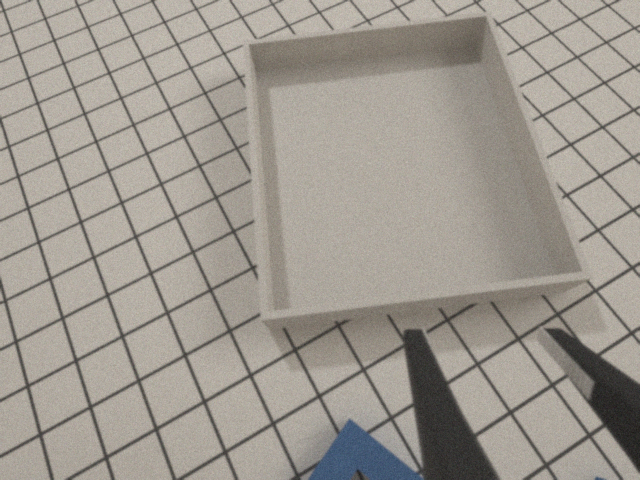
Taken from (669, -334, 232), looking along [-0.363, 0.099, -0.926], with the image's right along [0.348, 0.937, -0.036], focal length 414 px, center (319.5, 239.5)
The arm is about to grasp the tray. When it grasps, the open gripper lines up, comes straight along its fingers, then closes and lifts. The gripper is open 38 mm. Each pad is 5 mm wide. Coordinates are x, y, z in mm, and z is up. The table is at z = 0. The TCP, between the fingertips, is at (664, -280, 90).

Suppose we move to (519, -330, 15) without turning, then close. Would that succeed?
Yes.

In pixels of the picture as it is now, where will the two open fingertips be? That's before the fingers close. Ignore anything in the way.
(223, 159) and (284, 158)
